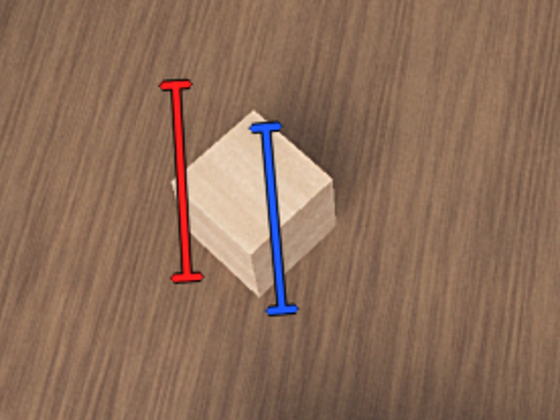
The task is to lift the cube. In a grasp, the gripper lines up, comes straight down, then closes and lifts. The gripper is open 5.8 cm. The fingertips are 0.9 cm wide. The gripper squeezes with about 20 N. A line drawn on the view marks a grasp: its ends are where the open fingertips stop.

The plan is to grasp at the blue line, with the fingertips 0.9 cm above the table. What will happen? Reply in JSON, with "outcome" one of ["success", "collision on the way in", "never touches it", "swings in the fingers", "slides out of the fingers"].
{"outcome": "success"}
